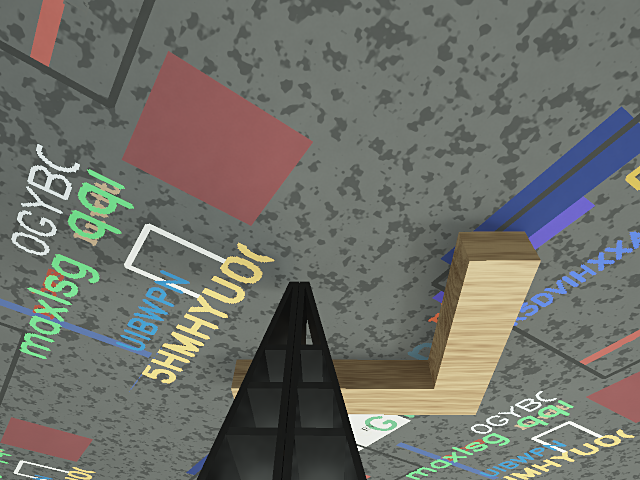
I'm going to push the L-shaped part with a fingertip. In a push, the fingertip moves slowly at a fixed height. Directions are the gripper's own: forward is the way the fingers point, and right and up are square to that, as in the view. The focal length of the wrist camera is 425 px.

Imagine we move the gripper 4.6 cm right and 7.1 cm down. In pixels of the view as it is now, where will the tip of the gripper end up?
(411, 406)

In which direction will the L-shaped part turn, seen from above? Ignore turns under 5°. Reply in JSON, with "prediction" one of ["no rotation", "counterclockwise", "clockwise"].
{"prediction": "counterclockwise"}
